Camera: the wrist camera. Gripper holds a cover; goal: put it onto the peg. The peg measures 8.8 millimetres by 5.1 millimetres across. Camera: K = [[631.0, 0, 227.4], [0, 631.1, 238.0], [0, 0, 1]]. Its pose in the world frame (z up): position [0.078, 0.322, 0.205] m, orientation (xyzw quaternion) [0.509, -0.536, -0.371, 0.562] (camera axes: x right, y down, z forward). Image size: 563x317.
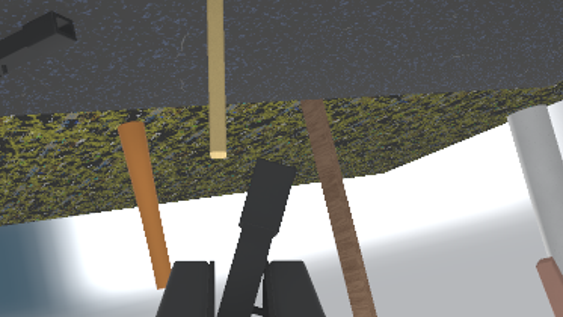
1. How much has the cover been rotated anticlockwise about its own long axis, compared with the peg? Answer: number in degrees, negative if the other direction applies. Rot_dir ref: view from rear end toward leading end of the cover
0
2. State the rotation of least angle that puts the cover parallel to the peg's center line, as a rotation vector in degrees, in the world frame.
[17, 3, 0]
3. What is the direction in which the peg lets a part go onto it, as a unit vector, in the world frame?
[0.03, -0.20, -0.98]
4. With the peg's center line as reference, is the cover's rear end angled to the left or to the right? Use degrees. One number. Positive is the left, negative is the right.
17
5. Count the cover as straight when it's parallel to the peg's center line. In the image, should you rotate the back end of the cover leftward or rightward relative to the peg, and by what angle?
Rightward, 17°
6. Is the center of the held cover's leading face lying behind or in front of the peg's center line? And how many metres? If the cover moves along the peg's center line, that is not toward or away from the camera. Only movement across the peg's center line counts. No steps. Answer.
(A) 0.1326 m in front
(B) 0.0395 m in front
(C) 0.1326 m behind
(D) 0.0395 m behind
B
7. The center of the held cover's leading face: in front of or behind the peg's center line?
in front
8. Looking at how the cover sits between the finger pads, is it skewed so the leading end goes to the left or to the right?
right
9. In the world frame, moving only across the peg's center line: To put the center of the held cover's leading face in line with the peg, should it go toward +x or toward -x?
-x
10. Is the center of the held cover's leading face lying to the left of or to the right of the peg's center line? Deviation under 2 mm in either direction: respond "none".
right
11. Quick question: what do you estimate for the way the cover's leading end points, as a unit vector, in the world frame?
[0.08, -0.48, -0.88]
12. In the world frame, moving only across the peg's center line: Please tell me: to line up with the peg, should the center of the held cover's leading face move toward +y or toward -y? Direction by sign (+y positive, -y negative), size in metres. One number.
0.0077
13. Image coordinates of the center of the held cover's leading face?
(275, 168)
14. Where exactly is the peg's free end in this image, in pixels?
(218, 155)
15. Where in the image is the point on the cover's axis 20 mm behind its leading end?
(253, 245)
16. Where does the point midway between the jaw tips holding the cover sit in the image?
(238, 282)
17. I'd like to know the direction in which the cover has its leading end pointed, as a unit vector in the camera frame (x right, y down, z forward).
[0.27, -0.96, 0.09]
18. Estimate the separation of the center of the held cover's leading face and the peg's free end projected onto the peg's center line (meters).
0.0128
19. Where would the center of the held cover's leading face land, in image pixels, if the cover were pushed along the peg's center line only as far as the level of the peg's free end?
(273, 117)
